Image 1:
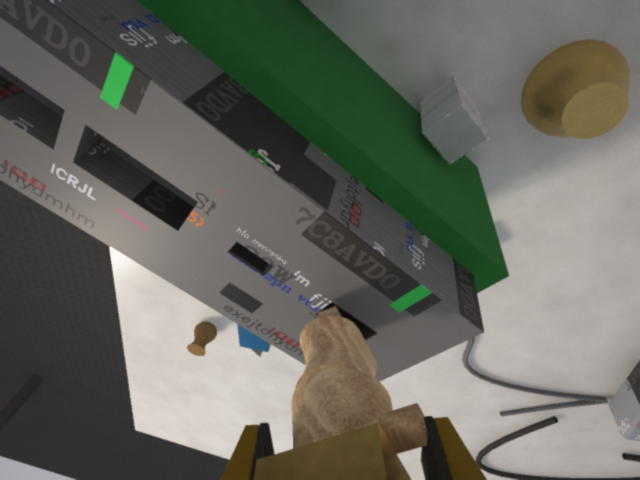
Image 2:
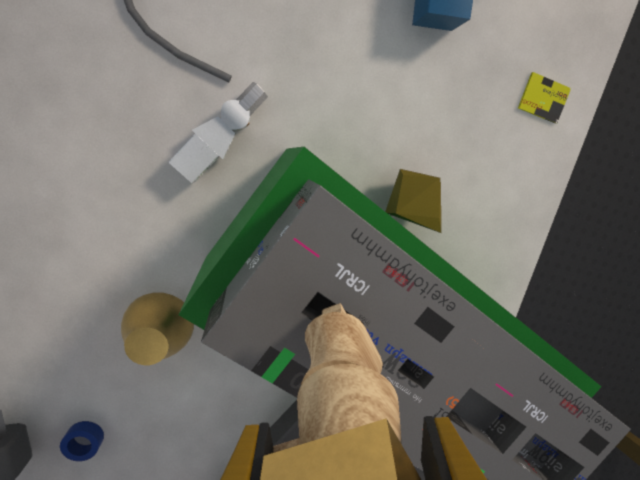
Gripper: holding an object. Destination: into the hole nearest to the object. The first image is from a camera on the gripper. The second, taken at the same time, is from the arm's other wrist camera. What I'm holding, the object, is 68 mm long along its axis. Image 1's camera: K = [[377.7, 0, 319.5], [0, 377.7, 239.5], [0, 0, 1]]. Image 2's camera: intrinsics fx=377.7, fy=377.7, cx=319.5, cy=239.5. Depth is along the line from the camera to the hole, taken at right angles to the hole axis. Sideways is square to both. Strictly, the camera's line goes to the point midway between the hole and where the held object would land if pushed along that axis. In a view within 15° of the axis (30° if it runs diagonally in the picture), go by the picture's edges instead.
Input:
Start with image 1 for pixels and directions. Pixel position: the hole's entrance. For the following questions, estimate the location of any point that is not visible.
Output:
(346, 323)

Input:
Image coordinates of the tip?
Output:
(337, 327)

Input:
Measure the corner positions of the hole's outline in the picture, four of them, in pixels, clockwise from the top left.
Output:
(316, 314), (332, 302), (377, 333), (360, 343)

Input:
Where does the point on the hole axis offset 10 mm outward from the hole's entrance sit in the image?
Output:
(343, 346)

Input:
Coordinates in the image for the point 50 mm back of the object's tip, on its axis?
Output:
(344, 462)

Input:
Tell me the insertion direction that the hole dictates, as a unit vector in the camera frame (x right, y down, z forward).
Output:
[0.18, -0.62, 0.77]

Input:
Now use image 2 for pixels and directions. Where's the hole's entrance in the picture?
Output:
(332, 318)

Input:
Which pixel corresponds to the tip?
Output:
(342, 324)

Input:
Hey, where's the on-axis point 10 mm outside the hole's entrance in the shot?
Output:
(338, 330)

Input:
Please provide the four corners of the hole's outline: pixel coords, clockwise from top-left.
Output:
(317, 292), (362, 323), (347, 342), (301, 312)

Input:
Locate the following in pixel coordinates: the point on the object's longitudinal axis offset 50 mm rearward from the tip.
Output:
(351, 459)

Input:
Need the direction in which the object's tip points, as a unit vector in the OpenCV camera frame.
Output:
[0.01, -0.44, 0.90]

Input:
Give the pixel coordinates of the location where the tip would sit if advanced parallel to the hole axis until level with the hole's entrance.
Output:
(340, 320)

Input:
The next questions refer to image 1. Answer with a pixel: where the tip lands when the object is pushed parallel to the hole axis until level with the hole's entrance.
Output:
(339, 320)

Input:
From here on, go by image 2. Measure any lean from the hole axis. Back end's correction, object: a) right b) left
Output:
a

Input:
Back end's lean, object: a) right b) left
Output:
b

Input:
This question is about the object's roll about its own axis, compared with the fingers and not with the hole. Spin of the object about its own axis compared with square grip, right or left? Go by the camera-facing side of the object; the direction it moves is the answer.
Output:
Left

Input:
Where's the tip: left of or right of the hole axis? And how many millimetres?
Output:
Right, 2.1 mm

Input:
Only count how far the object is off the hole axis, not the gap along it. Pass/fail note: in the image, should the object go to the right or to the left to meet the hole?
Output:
To the left

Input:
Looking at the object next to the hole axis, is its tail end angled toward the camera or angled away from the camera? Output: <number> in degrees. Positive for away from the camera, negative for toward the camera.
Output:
+8

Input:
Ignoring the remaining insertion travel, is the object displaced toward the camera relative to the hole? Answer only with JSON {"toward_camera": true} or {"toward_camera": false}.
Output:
{"toward_camera": false}

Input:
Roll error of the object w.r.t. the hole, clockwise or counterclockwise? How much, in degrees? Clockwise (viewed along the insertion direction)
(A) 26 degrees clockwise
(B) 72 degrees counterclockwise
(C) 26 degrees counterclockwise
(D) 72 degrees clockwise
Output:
A

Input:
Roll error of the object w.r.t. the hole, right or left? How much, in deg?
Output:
Right, 26 degrees

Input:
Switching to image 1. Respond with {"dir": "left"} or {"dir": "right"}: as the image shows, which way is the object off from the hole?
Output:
{"dir": "left"}

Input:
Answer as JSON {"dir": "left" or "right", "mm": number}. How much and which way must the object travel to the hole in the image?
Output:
{"dir": "right", "mm": 2.9}
